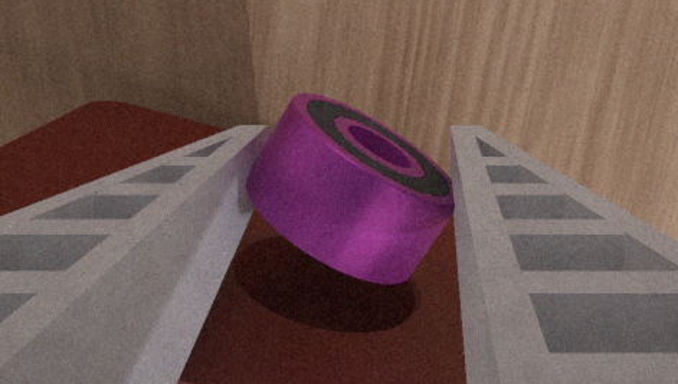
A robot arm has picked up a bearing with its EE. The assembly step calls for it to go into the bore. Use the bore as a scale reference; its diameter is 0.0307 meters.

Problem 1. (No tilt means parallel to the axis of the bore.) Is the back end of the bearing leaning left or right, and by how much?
Right, 16.7°
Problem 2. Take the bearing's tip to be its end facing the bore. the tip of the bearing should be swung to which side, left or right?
right
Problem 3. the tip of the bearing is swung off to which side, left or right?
left
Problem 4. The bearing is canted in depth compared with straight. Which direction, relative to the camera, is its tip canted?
Toward the camera
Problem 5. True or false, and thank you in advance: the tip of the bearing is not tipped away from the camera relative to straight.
True
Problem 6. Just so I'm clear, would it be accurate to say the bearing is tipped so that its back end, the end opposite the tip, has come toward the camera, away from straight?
No
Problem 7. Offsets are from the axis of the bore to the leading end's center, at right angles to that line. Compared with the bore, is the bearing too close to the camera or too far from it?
Too close
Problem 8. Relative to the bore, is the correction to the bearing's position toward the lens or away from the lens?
Away from the lens
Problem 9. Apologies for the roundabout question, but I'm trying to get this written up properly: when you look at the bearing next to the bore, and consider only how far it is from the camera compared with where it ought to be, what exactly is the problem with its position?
It's too close to the camera
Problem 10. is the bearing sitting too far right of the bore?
no
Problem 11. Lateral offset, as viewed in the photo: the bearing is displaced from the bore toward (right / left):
Left
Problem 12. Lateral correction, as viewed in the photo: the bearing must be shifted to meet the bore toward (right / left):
Right
